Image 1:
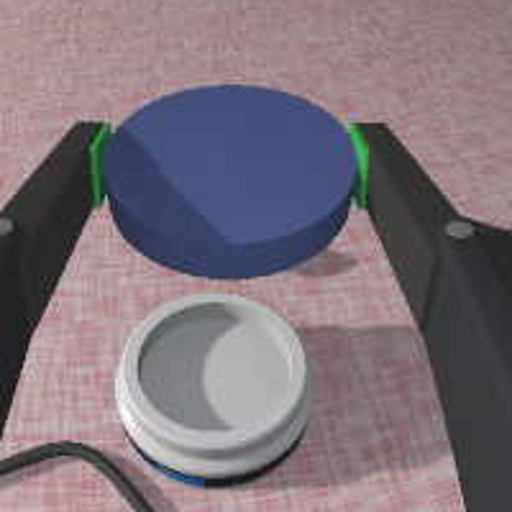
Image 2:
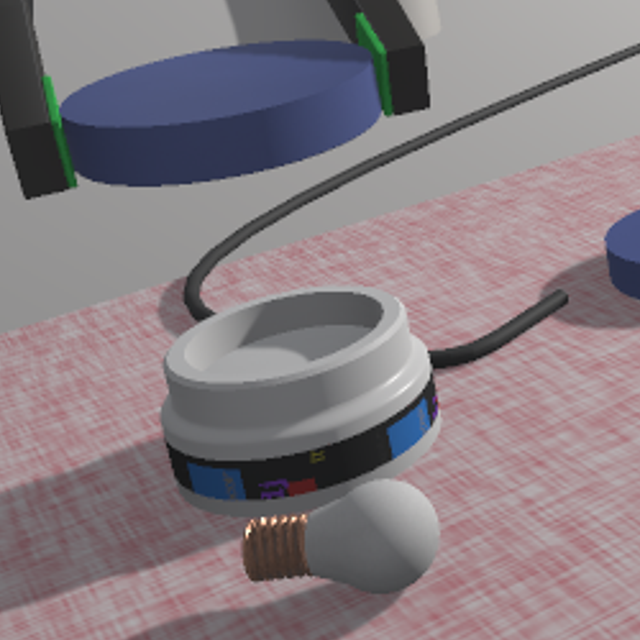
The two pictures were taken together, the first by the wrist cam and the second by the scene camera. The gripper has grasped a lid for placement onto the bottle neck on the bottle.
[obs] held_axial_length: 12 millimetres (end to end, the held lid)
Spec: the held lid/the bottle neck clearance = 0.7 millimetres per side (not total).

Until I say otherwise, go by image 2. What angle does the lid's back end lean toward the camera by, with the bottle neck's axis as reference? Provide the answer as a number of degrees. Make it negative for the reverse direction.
2
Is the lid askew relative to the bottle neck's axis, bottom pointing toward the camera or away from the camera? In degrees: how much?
Away, 2°
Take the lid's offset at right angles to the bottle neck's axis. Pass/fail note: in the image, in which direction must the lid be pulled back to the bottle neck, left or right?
Right
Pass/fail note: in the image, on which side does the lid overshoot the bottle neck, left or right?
Left
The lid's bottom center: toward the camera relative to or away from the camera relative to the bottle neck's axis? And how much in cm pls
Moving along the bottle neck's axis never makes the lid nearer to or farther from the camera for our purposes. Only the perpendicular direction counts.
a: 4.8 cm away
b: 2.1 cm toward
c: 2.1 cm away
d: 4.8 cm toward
b
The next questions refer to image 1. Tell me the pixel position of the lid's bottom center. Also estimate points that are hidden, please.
(230, 187)
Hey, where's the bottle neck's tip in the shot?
(214, 363)
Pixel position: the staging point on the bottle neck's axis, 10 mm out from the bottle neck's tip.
(214, 346)
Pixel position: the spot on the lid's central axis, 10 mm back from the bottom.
(229, 156)
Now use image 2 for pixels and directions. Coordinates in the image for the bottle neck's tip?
(285, 330)
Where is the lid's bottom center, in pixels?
(231, 134)
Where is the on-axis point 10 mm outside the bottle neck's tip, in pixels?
(276, 289)
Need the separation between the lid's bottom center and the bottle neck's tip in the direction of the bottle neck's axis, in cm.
5.2 cm
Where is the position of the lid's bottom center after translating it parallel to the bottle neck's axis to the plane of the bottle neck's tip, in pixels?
(284, 366)
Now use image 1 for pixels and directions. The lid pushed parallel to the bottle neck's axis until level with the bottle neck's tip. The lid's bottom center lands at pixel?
(228, 306)
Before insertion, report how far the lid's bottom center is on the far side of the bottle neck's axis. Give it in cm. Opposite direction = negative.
2.1
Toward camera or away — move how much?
21 mm toward the camera.
